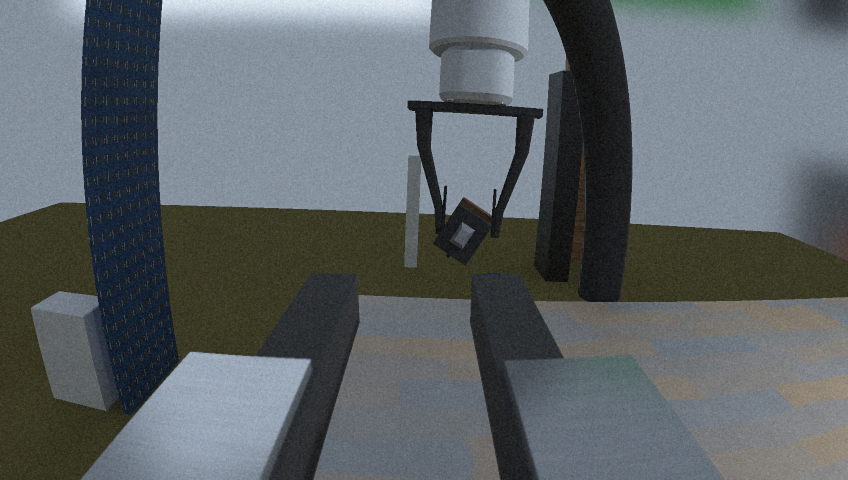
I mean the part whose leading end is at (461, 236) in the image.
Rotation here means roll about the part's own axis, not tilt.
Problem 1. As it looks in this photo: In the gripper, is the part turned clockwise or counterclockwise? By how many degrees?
30° clockwise

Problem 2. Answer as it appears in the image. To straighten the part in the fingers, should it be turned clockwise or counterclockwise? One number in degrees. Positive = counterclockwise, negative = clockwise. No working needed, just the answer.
+30

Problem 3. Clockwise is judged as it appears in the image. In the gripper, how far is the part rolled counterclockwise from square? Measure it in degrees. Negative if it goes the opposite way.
-30

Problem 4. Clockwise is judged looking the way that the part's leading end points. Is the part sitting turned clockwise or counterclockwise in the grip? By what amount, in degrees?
30° counterclockwise

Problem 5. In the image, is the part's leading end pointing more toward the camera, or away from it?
Toward
